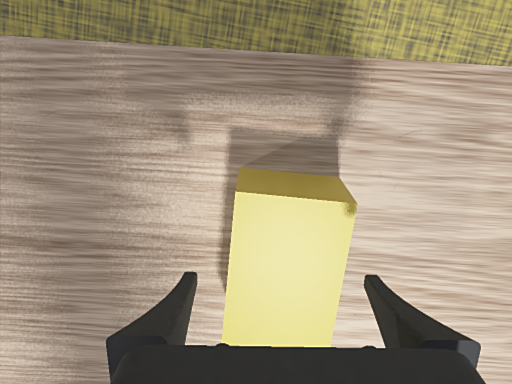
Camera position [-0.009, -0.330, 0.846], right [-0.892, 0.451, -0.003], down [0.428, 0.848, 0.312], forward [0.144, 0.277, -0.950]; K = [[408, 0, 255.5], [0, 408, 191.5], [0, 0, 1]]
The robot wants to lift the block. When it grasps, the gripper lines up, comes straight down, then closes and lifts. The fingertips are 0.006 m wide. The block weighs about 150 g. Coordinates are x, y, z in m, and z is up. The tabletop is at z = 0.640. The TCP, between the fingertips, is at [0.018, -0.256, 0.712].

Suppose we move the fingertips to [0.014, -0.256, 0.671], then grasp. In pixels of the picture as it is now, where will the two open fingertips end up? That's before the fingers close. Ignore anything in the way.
[218, 229] and [351, 231]

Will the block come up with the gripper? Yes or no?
Yes

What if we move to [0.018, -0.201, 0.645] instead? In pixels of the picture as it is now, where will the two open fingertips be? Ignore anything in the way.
[262, 294] and [371, 296]

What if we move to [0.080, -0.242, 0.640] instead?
[133, 276] and [241, 278]
